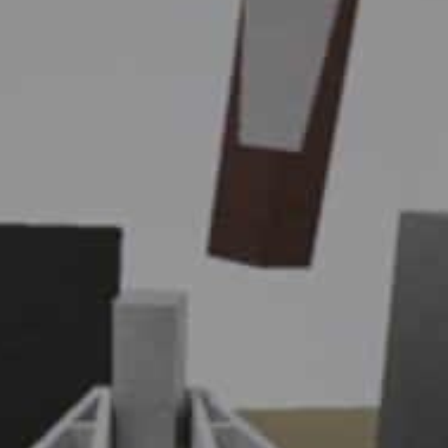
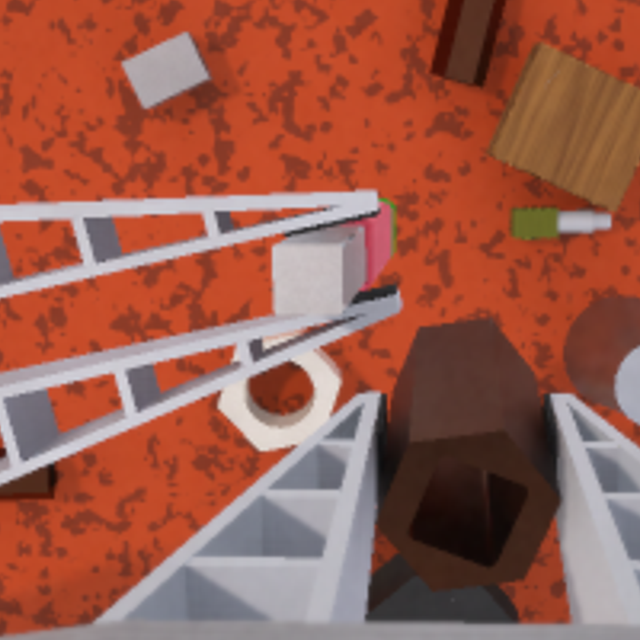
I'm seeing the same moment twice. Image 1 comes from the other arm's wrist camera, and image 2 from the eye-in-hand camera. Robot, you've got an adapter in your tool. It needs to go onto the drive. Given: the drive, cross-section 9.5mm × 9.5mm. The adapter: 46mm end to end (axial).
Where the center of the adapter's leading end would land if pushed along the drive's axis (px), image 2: [463, 378]
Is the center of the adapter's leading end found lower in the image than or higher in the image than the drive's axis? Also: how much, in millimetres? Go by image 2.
13.3 mm lower
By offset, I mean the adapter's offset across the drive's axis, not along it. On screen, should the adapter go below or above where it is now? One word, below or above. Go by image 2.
above
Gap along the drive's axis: 2.4 mm
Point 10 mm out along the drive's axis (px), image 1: [151, 229]
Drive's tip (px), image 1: [151, 297]
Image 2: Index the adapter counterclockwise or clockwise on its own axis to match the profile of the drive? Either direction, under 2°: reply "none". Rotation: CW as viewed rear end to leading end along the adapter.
Counterclockwise
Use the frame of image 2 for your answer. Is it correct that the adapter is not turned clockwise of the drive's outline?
No
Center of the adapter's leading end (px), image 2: [463, 381]
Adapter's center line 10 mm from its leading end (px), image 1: [267, 195]
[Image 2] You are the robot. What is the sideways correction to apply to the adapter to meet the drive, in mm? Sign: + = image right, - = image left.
-21.0 mm
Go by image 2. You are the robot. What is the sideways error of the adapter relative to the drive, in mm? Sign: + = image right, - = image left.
+21.0 mm
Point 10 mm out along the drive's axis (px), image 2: [298, 288]
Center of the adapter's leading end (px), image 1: [257, 257]
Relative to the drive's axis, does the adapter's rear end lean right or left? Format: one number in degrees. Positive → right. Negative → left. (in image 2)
+1
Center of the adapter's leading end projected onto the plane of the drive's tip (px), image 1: [256, 271]
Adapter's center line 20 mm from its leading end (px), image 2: [464, 430]
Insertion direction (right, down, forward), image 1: [0.00, 0.94, 0.35]
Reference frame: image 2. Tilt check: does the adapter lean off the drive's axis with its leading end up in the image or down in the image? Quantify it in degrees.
7° up
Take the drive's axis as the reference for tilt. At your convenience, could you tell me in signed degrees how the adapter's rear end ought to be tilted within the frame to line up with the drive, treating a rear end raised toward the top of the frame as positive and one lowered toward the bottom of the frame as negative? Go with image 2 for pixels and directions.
+7°
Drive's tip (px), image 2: [307, 279]
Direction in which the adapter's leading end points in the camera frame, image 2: [0.02, -0.34, 0.94]
